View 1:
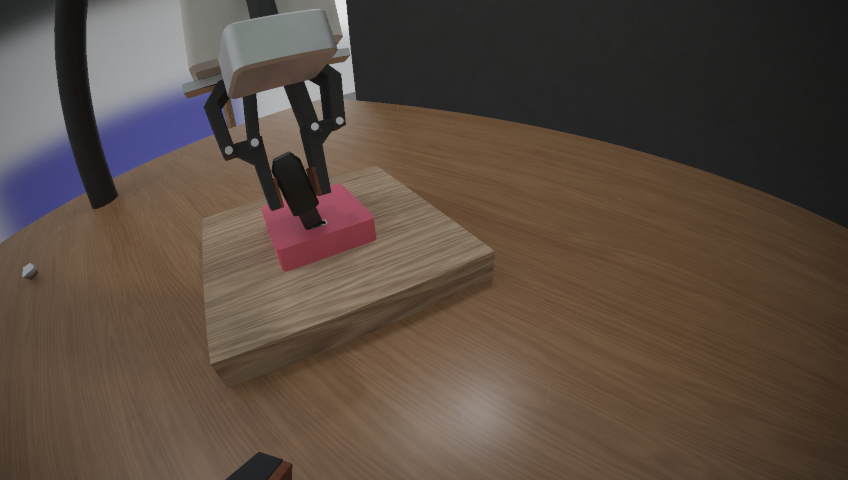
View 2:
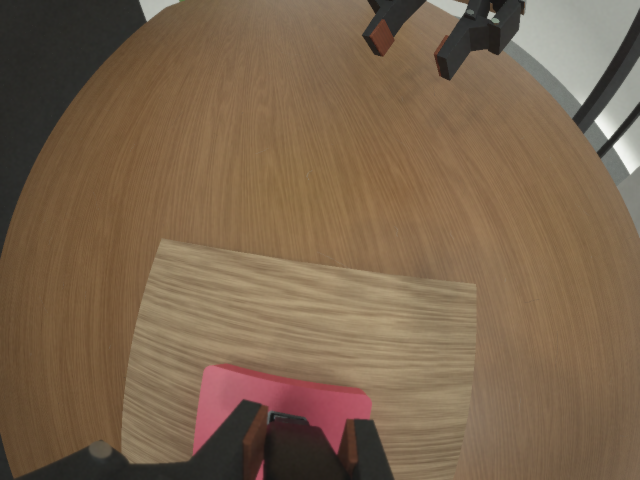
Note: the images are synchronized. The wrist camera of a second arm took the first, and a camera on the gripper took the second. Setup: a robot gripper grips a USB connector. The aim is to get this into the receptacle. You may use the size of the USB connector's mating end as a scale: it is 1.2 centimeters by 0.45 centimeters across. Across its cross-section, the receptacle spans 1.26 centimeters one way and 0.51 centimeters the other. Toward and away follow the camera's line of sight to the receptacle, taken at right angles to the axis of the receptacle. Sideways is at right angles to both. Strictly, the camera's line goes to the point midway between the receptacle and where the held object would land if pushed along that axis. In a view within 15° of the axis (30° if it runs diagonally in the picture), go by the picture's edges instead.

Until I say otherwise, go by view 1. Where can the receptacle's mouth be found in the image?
[316, 224]

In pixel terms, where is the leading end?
[313, 223]

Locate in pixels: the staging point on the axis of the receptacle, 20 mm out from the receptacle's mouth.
[309, 196]

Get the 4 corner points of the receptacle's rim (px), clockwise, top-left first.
[305, 226], [324, 220], [326, 223], [307, 229]

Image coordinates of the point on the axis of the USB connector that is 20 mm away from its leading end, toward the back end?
[300, 197]

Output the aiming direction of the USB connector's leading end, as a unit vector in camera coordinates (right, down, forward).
[0.24, 0.78, 0.58]

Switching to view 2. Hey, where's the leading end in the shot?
[290, 423]

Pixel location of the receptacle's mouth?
[286, 422]

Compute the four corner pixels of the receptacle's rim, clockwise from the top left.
[270, 412], [304, 419], [302, 431], [268, 424]

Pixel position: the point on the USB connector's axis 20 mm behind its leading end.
[296, 446]

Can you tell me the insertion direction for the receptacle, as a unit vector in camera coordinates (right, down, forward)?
[0.00, 0.41, 0.91]

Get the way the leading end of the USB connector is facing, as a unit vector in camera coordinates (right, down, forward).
[-0.18, 0.35, 0.92]

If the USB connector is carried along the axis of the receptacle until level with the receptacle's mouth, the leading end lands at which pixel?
[291, 422]

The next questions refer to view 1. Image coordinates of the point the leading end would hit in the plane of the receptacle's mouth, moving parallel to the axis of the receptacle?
[313, 225]

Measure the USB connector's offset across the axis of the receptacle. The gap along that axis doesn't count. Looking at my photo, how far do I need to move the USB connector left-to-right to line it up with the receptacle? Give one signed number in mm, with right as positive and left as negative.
+1.7 mm

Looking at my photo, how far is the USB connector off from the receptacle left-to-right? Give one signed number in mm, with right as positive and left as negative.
-1.7 mm

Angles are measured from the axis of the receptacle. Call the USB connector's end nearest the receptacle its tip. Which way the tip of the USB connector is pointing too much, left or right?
It points too much to the right.

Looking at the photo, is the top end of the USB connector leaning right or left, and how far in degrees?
Left, 11°

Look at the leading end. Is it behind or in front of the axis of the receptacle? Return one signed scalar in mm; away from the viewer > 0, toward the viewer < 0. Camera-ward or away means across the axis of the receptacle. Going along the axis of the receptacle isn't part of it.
-0.3

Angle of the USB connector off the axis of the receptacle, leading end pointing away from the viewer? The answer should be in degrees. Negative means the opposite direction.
0

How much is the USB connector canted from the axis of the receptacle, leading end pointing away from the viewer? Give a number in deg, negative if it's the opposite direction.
0
